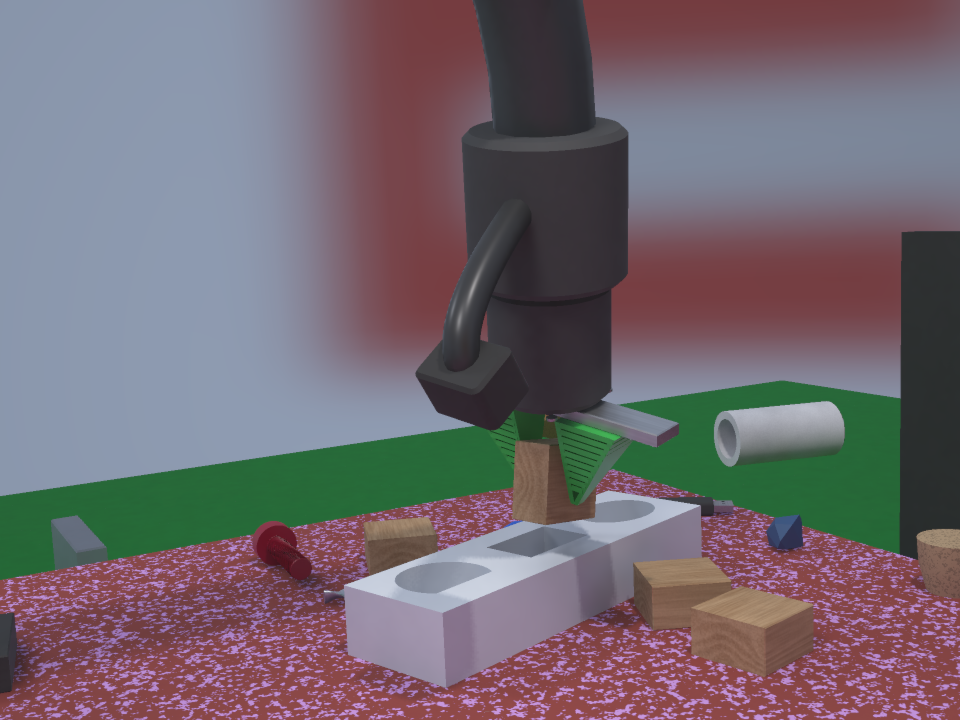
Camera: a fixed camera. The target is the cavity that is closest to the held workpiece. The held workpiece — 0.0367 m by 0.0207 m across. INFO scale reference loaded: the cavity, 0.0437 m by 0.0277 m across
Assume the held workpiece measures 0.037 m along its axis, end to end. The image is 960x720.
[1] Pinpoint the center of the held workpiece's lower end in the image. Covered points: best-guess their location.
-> (554, 518)
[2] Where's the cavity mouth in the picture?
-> (537, 541)
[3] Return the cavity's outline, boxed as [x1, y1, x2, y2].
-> [486, 526, 587, 557]
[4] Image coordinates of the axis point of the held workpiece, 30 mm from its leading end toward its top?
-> (556, 455)
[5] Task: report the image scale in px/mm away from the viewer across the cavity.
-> 0.6
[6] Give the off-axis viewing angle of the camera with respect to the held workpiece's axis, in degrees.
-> 81°
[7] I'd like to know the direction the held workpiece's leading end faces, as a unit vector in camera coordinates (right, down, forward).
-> [-0.04, 1.00, 0.03]
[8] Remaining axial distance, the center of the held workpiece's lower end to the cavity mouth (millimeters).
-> 13.1 mm
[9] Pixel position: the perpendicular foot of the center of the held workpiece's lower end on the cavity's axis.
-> (536, 514)
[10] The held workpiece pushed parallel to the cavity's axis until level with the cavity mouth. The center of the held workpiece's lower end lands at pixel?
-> (554, 545)
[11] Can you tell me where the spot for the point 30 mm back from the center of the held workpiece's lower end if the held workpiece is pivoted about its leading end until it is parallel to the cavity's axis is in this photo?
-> (551, 456)
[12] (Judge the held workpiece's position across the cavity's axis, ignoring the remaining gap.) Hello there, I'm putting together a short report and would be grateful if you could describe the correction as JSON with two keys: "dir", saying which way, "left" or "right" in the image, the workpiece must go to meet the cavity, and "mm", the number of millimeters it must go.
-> {"dir": "left", "mm": 8.2}
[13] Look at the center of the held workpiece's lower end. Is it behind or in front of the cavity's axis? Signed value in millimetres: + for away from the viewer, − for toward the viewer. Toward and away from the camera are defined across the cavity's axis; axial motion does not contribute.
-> -7.5
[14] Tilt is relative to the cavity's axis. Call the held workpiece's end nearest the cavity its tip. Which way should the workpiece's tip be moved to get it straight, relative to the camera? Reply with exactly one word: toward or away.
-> away
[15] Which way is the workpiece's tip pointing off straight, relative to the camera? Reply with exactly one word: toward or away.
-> toward
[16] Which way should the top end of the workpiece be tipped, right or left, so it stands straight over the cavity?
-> It should be tipped left.
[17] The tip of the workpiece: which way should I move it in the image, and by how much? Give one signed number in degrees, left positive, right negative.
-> -4°
